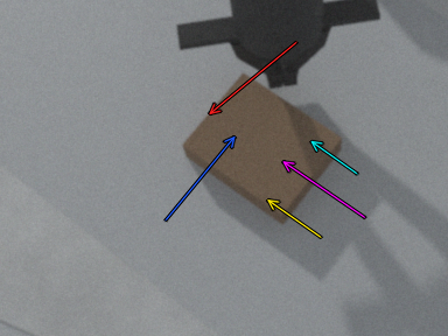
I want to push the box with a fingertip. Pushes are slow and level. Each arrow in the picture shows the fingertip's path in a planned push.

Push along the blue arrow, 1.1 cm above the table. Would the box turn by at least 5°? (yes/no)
yes
